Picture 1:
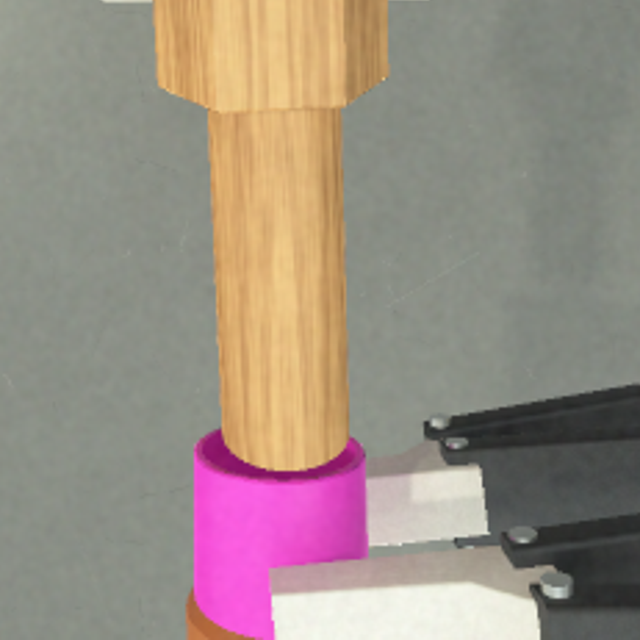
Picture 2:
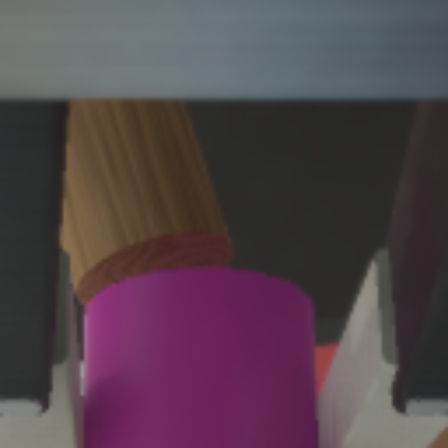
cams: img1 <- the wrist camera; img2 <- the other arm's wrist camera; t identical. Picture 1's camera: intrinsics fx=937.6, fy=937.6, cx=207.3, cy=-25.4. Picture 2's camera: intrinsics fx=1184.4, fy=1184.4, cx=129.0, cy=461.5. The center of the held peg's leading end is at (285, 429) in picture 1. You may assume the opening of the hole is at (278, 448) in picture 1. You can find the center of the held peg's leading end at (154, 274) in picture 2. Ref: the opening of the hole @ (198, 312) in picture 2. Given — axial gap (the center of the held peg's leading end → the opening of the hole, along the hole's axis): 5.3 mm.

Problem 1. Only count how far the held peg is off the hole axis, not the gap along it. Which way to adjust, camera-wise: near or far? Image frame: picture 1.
Far.
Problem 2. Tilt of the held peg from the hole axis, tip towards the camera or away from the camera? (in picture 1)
away
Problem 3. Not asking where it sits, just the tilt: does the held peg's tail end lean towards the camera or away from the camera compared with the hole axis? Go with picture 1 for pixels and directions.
towards
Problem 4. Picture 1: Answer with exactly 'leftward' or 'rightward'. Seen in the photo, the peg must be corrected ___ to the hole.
leftward
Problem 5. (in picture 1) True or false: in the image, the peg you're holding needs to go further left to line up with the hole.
True
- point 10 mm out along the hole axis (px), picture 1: (277, 391)
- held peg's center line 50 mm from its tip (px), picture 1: (275, 160)
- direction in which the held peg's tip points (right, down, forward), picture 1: [0.04, 0.99, 0.13]
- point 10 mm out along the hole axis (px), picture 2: (197, 245)
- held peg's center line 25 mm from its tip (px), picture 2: (107, 122)
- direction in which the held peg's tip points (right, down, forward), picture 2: [0.27, 0.93, -0.27]
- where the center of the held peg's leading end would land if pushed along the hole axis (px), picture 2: (154, 309)
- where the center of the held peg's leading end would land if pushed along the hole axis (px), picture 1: (286, 460)
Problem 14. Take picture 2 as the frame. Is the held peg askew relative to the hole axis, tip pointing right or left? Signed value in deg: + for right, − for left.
+16
